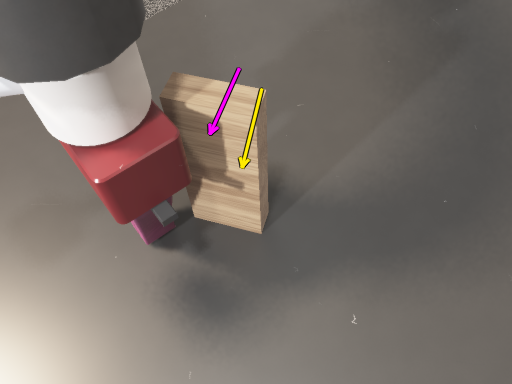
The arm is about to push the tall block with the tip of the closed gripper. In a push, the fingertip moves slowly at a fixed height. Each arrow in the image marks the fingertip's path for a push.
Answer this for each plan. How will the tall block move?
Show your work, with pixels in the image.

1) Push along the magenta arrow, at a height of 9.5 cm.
Center of mass: [223, 165]
Path: [239, 69] to [210, 133]
The push is 9.5 cm up, and the edge of the base is 0.9 cm past the center of mass.
Tipping takes table friction over about 0.1, and most tables have more.
Answer: It starts to tip over.
